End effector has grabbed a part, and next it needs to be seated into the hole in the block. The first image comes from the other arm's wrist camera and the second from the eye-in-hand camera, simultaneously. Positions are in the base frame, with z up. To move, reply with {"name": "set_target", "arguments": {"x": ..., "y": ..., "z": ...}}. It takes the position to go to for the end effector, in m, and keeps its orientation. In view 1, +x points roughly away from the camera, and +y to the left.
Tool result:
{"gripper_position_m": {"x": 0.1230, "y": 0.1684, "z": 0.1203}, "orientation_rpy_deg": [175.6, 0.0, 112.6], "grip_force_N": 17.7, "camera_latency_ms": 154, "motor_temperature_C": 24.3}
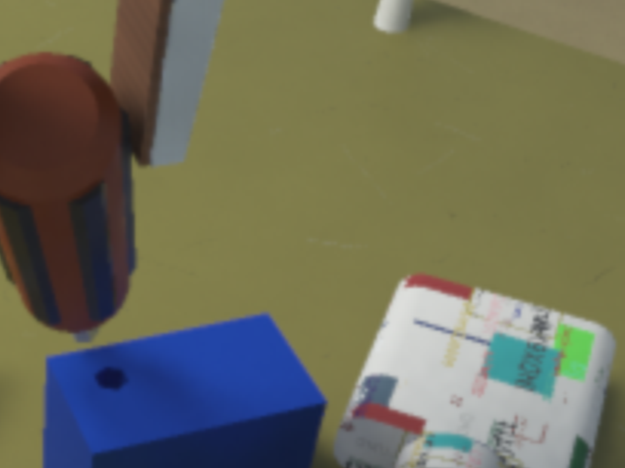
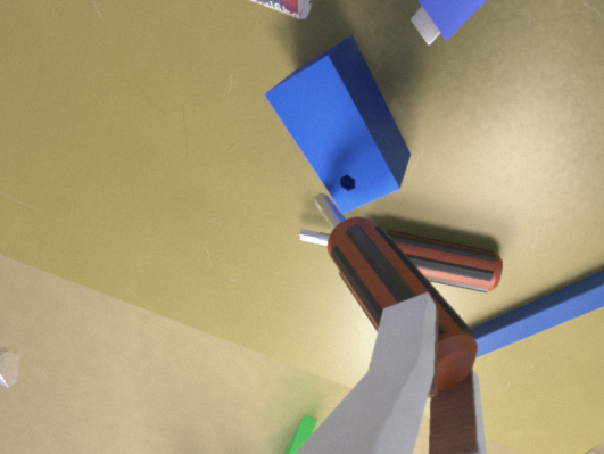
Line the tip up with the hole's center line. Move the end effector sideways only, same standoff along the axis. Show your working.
Now at {"x": 0.1230, "y": 0.1684, "z": 0.1203}
Move by {"x": -0.0126, "y": -0.0064, "z": 0.0000}
x: 0.1230 - 0.0126 = 0.1104
y: 0.1684 - 0.0064 = 0.1620
z: 0.1203 + 0.0000 = 0.1203
So: {"name": "set_target", "arguments": {"x": 0.1104, "y": 0.1620, "z": 0.1203}}
